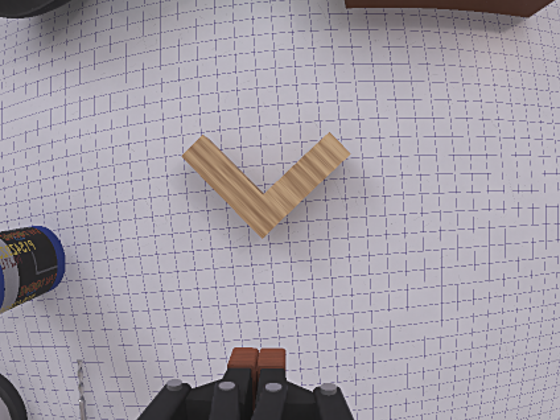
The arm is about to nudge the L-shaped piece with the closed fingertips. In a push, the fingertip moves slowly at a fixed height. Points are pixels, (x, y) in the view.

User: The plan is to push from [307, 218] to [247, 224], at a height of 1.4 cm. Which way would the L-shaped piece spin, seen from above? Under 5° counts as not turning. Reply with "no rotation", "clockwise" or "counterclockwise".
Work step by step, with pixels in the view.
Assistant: In the view, it goes mostly left.
The center of mass is at [265, 181].
The push's line passes below the center of mass.
Pushing left, below the center of mass, turns it clockwise.
Answer: clockwise
